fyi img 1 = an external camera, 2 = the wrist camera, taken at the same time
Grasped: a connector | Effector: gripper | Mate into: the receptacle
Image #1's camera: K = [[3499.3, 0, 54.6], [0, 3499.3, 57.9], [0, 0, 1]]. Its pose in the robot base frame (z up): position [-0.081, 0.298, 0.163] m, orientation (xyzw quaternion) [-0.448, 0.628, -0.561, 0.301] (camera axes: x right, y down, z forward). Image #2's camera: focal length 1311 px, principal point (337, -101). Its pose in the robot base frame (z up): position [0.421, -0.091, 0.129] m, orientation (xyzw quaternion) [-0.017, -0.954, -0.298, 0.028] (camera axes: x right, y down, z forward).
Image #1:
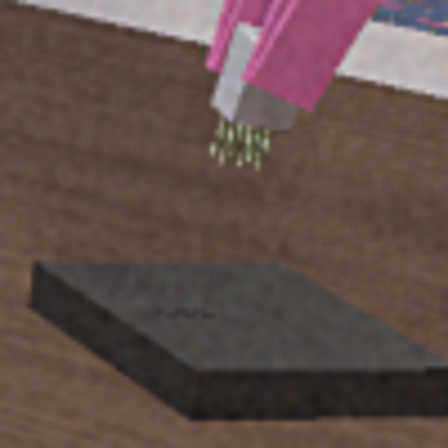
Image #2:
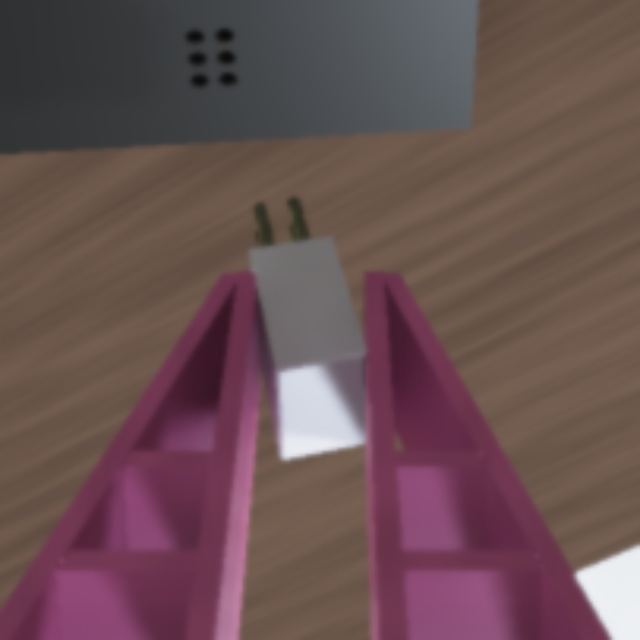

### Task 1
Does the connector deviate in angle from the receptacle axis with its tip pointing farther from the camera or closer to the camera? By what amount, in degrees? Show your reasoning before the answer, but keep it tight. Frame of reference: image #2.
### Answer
If it were straight, the connector would be seen about 49° from end-on
It's seen about 43° from end-on
Its rear end leans 49 - 43 = 6° closer to the camera, so its tip points farther from the camera
So: 6 degrees farther

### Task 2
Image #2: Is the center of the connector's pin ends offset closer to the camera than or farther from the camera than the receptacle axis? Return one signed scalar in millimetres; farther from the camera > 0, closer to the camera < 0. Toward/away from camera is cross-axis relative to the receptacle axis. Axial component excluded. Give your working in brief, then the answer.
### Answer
Image #2: tip at (278, 230), receptacle at (211, 59)
Image #1: tip at (237, 160), receptacle at (185, 313)
Let g be the gap along the axis, d the offset away from image #2's camera, and s the offset to the right in image #2
s ≈ 7.2 mm
In image #2 it looks 17.4 mm out along the axis: 0.66 g + 0.75 d - 0.03 s = 17.4
In image #1 it looks 26.6 mm out along the axis: 0.97 g - 0.11 d - 0.23 s = 26.6
Solving: g = 28.9 mm, d = -2.0 mm
So: -2.0

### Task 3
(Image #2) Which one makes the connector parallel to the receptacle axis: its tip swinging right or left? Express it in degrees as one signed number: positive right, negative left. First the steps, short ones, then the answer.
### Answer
Tip at (278, 230)
20 mm back along its center line: (317, 383)
If it were straight, that would be at (283, 403)
The difference has a component of 33.1 px right
At about 11.18 px/mm, that's 33.1 / 11.18 = 3.0 mm
Its rear end leans asin(3.0 / 20) = 9° that way, so its tip points left
So: +9
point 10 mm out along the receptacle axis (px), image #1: (193, 257)
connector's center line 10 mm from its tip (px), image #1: (254, 106)
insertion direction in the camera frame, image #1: [-0.12, 0.97, 0.19]
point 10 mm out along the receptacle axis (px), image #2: (210, 117)
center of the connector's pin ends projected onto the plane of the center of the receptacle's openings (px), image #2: (271, 44)
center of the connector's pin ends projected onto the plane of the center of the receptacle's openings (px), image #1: (214, 325)

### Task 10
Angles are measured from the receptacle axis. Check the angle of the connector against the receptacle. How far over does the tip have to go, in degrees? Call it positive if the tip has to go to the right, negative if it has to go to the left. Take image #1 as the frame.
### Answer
+10°

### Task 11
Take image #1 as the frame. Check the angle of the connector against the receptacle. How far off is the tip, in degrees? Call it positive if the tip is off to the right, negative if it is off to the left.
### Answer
-10°
